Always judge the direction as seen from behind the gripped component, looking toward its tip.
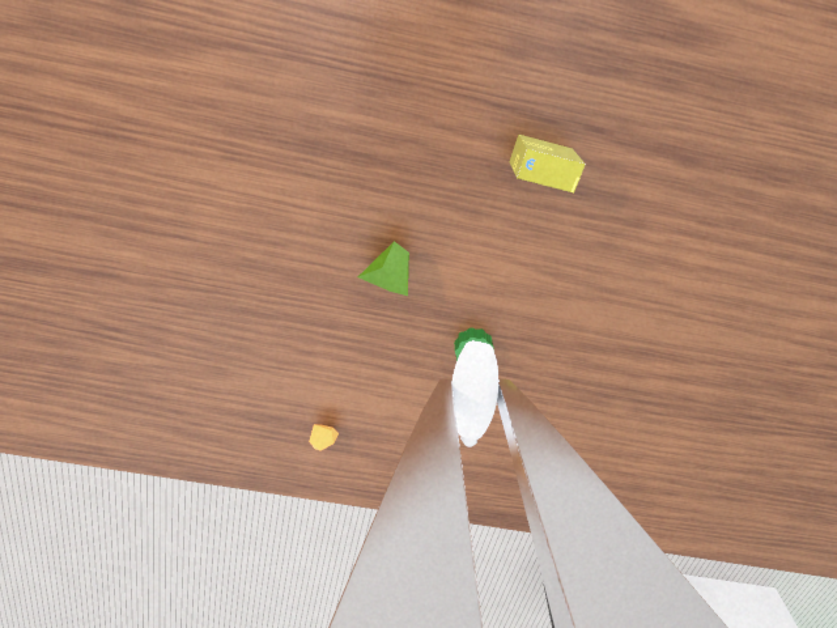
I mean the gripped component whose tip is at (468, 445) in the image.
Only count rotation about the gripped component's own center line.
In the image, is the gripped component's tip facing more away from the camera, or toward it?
away
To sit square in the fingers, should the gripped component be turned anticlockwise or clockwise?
anticlockwise
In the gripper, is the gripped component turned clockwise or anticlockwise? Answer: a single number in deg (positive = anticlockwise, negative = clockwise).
-17
